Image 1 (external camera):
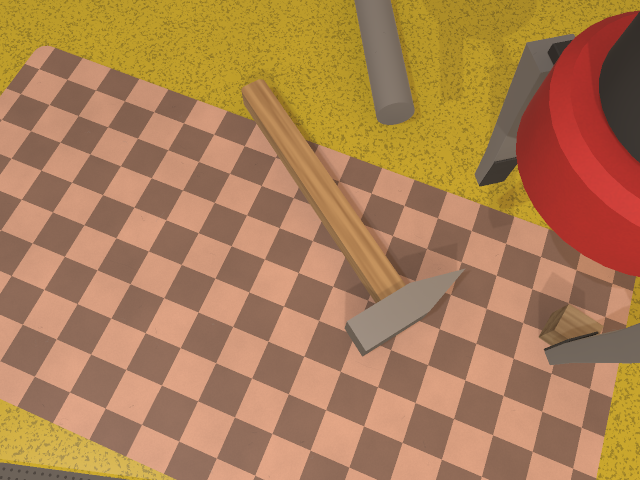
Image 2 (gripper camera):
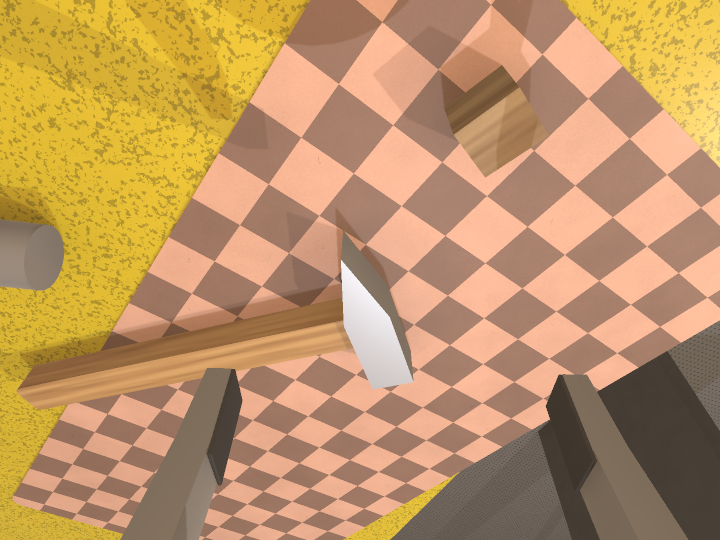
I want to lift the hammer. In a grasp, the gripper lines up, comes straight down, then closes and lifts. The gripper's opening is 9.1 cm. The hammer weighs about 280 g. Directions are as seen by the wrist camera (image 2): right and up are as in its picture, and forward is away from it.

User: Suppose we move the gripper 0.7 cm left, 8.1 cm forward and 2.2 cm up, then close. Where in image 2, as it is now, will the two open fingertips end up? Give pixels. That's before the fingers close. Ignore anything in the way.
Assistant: (268, 294) and (465, 297)

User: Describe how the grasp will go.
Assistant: It's held firmly, and lifts cleanly.
